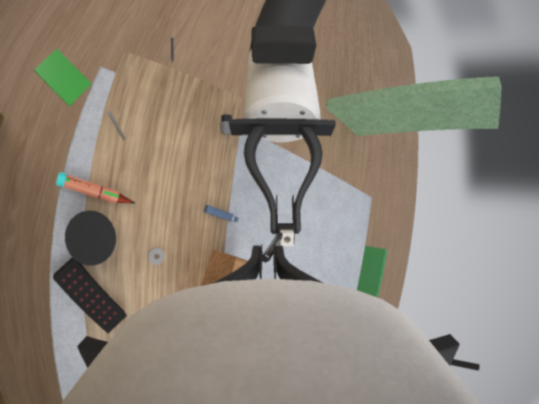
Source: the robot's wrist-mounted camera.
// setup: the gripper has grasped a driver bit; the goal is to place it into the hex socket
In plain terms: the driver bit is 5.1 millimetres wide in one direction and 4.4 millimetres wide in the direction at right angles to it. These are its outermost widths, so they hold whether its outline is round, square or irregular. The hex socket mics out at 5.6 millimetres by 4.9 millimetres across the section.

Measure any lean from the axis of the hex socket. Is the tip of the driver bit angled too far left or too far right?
Too far right
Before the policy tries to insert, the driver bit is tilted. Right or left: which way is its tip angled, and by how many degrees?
Right, 13 degrees
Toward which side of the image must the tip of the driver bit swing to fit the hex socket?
Left
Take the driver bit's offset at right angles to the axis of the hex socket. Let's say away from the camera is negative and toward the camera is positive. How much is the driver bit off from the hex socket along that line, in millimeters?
+5 mm
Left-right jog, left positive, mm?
-4 mm
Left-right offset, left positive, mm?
4 mm
